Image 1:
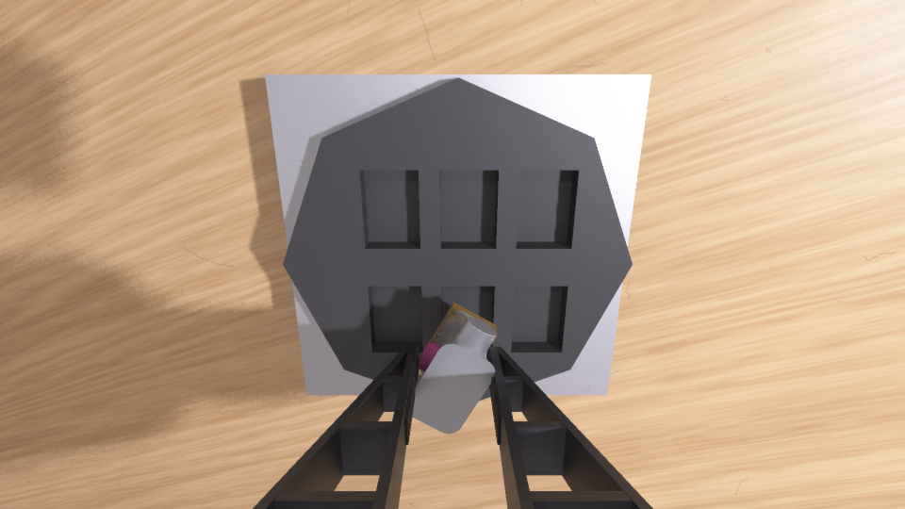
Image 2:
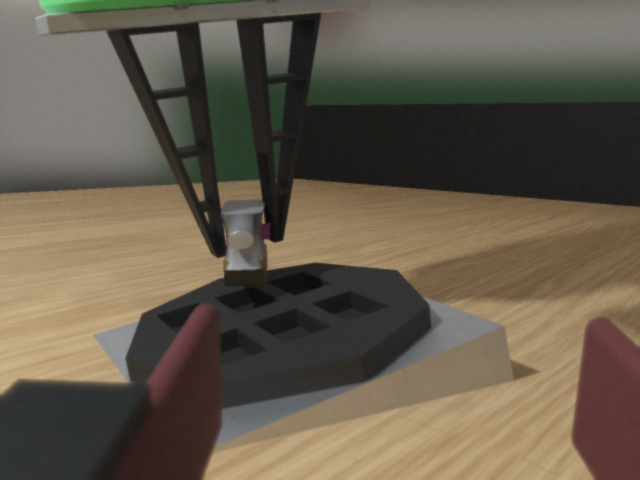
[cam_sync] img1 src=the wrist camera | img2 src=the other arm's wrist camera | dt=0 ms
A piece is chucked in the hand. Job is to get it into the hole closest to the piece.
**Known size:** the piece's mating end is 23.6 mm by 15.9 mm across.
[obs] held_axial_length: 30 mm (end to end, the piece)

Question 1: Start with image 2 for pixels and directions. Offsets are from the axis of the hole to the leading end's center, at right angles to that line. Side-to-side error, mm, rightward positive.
2.0 mm
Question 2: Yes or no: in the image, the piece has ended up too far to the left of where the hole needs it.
No
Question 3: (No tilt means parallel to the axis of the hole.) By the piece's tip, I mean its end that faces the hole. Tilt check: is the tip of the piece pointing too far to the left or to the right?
left
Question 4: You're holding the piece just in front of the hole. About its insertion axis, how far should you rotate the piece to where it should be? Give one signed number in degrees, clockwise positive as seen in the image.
-29°
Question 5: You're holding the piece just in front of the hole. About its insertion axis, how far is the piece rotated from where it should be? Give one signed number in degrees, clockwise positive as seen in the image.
+29°
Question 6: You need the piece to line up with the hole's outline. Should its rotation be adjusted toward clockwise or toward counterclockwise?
It should be adjusted toward counterclockwise.
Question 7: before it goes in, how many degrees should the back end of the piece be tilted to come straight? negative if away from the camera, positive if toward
-2°
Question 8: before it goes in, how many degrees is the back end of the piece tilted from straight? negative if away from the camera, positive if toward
+2°
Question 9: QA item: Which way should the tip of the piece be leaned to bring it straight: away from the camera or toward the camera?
The tip should be leaned 2° toward the camera.
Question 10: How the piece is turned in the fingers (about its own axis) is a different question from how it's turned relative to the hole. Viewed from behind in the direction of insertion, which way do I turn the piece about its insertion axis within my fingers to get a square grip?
Anticlockwise
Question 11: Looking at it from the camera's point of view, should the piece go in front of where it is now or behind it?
front
